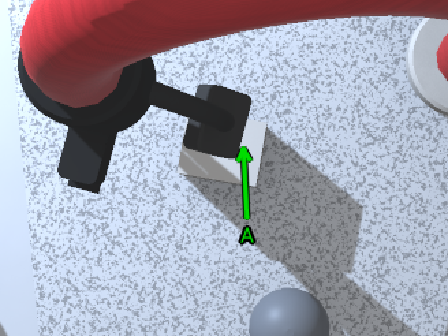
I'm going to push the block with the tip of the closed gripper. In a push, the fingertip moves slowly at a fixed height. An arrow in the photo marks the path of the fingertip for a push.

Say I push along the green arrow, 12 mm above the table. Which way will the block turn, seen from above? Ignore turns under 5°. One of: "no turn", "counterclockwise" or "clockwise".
counterclockwise
